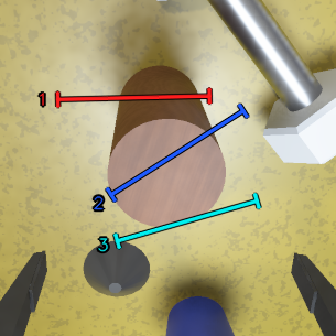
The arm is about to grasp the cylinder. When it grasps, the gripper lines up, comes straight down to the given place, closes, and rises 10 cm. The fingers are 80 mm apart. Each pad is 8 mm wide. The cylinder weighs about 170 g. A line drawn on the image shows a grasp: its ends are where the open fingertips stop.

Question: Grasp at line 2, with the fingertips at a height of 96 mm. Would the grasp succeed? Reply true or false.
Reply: true
